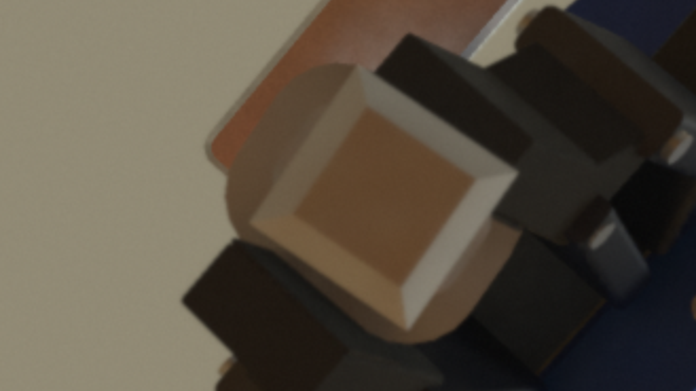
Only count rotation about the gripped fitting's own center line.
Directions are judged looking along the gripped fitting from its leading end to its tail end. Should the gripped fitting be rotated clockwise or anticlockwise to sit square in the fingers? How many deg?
6° clockwise

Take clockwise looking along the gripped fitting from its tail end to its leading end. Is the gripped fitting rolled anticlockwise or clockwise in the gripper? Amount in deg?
6° clockwise
